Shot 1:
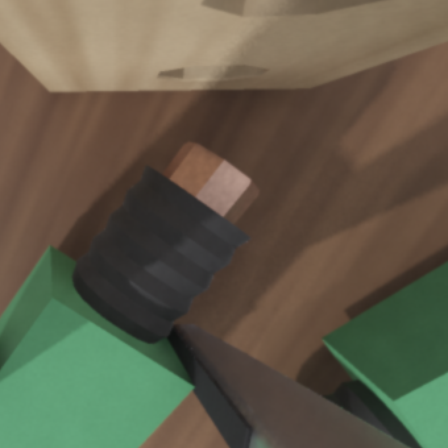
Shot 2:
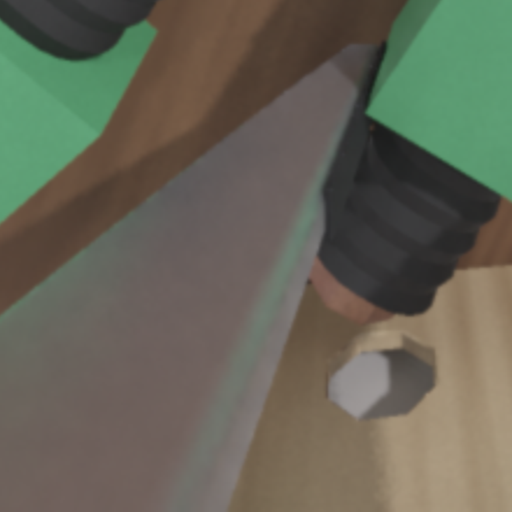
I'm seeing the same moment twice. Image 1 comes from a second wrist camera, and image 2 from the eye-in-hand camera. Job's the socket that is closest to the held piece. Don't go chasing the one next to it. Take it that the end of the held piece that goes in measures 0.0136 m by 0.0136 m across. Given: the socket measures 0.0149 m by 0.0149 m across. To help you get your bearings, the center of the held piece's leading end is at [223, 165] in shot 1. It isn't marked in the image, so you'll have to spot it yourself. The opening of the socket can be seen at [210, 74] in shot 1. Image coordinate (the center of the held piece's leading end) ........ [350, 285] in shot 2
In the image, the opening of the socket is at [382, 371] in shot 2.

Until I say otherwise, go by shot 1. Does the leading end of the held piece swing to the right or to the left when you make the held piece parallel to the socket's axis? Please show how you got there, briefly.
Leading end at [223, 165]
50 mm back along its center line: [52, 384]
If it were straight, that would be at [188, 431]
The difference has a component of 136.8 px to the left
At about 5.12 px/mm, that's 136.8 / 5.12 = 26.7 mm
Its back end leans asin(26.7 / 50) = 32° that way, so its leading end points to the right
Answer: Left

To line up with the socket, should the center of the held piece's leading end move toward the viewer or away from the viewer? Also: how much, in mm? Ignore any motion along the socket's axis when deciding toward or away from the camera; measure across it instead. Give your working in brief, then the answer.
Shot 1: leading end at [223, 165], socket at [210, 74]
Shot 2: leading end at [350, 285], socket at [382, 371]
Let g be the gap along the axis, d the offset away from shot 1's camera, and s the offset to the right in shot 1
s ≈ 3.7 mm
In shot 1 it looks 13.5 mm out along the axis: 0.99 g + 0.13 d = 13.5
In shot 2 it looks 10.9 mm out along the axis: 0.73 g + 0.67 d - 0.13 s = 10.9
Solving: g = 13.3 mm, d = 2.5 mm
Answer: 2.5 mm toward

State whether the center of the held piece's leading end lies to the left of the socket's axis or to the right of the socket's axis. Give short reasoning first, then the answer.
Leading end at [223, 165], socket at [210, 74]
Gap along the axis ≈ 13.3 mm
Pushed straight in, it lands at [235, 75]
Its miss has a component of 25.8 px to the right
Scale that way ≈ 6.93 px/mm
Offset = 25.8 / 6.93 = 3.7 mm
Answer: Right
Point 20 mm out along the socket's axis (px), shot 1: [194, 207]
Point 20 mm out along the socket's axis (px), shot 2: [379, 249]
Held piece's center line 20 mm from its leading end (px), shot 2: [428, 172]
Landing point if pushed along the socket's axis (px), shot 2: [352, 365]
